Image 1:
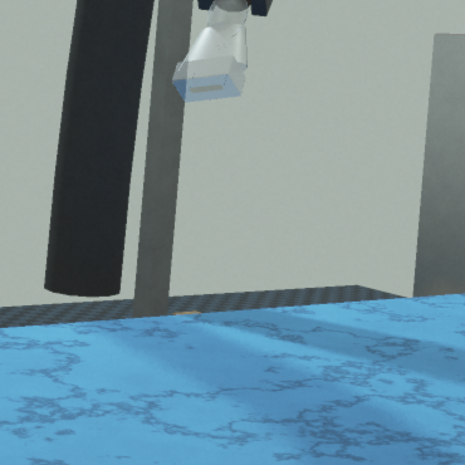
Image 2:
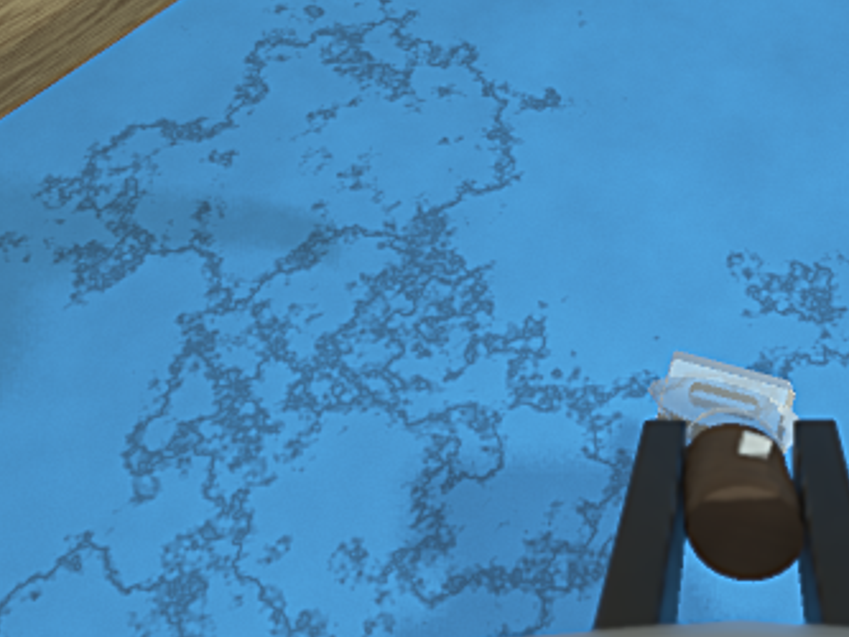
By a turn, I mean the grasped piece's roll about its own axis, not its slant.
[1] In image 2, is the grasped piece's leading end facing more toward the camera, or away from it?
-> Away

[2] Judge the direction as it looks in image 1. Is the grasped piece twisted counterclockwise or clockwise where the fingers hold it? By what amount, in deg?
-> Counterclockwise, 16°

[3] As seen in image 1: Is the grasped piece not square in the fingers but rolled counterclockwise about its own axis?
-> Yes
